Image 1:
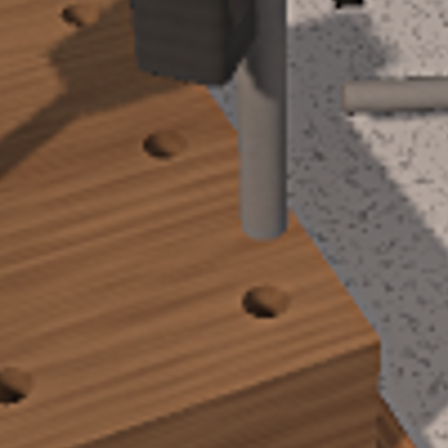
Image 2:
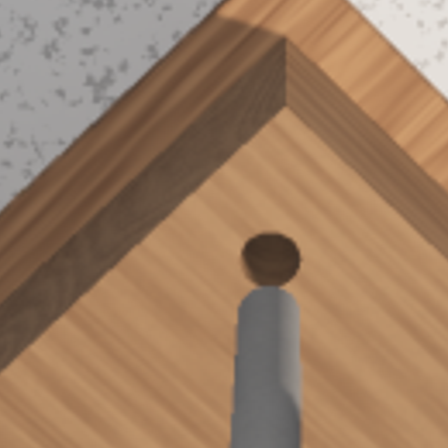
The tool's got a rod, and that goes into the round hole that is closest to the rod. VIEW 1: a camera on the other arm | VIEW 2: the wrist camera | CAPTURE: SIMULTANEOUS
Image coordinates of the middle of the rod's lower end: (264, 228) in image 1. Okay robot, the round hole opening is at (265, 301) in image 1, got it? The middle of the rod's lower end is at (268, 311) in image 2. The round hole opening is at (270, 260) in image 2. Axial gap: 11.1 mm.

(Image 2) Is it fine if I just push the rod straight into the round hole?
Yes. It's lined up and straight, so guide it straight in.
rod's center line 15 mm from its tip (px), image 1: (262, 119)
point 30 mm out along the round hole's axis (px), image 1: (261, 89)
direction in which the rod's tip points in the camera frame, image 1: [-0.01, 0.68, 0.73]
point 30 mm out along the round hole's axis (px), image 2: (267, 416)
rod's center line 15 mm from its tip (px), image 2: (267, 392)
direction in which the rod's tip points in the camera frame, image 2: [-0.11, -0.28, 0.95]
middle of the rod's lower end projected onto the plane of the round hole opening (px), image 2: (269, 259)
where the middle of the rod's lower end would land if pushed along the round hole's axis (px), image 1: (265, 301)
